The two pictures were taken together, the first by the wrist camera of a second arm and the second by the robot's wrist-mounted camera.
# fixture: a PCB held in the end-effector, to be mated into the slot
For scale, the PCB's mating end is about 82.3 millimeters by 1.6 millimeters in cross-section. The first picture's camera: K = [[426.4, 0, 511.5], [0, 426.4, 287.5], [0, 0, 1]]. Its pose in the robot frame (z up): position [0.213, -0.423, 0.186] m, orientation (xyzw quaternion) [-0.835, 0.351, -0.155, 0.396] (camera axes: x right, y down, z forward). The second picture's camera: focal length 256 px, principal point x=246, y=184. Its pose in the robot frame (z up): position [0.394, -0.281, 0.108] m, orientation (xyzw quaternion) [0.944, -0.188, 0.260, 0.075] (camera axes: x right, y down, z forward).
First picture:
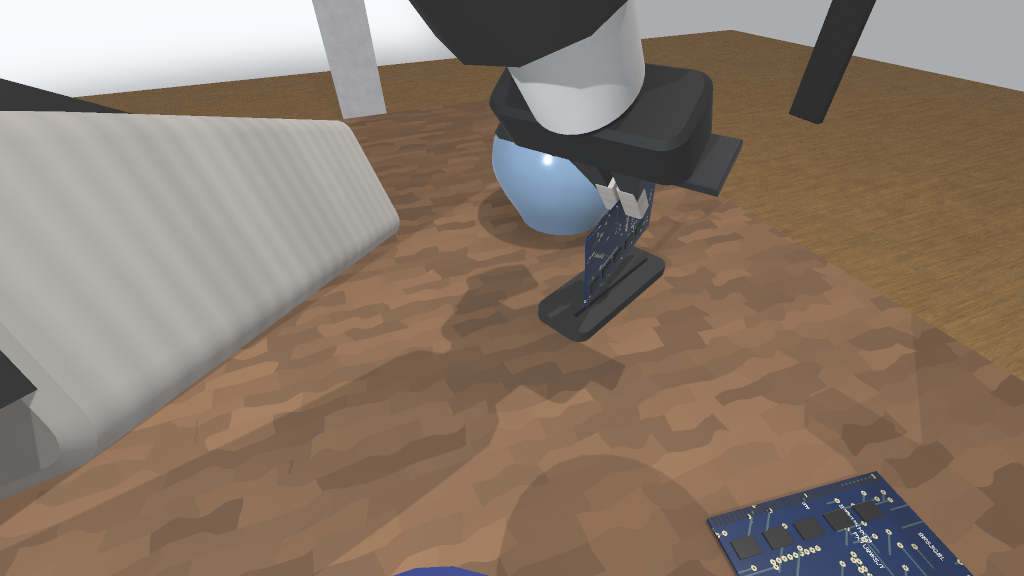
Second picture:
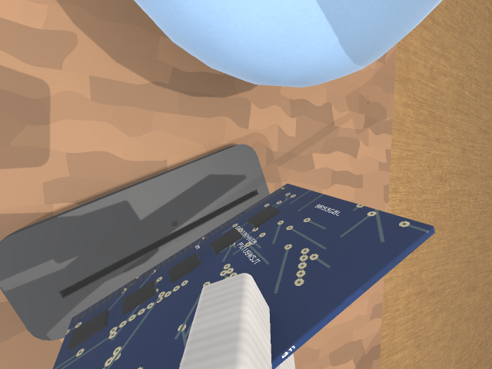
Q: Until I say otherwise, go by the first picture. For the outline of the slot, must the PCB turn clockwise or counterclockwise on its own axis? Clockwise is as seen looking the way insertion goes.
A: clockwise
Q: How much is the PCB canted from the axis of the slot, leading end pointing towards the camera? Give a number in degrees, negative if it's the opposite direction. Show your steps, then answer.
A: If it were straight, the PCB would be seen about 54° from end-on
It's seen about 44° from end-on
Its back end leans 54 - 44 = 10° closer to the camera, so its leading end points farther from the camera
So: -10
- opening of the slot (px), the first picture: x=614, y=284
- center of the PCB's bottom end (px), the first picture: x=618, y=263
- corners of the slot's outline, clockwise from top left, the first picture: x=574, y=314, x=645, y=257, x=648, y=259, x=577, y=315
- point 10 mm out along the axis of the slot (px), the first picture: x=616, y=272
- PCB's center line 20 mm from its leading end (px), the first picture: x=621, y=240
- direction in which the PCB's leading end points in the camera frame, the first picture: [0.12, 0.65, 0.75]
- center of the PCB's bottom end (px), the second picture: x=193, y=244
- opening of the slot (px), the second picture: x=178, y=233
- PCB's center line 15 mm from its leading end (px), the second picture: x=203, y=263
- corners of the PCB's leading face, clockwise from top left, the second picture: x=78, y=313, x=283, y=185, x=284, y=189, x=81, y=317
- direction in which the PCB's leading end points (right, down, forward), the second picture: [-0.38, -0.16, 0.91]
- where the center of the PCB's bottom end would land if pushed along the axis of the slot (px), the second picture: x=179, y=233
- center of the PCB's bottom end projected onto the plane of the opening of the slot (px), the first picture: x=615, y=284
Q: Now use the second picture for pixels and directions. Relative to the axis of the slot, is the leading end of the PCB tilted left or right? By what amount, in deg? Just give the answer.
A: 9° right
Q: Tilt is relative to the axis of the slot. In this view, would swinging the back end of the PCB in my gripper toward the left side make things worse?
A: Yes
